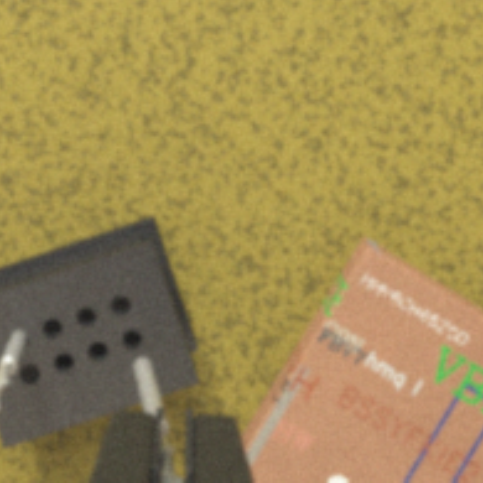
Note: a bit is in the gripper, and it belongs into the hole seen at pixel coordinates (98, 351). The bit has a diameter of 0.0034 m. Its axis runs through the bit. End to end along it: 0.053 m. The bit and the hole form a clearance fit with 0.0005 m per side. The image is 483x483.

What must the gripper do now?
Swing the bit's rear end 10.0° to the left and 4.3° away from the viewer, pivoting on its leading end. Shift the bit 9.5 mm to the left and 3.0 mm away from the viewer. Then push it straight in.
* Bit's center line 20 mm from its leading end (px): (156, 420)
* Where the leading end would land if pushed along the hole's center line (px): (144, 344)
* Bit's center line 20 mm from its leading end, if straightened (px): (135, 426)
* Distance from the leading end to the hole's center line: 9.9 mm
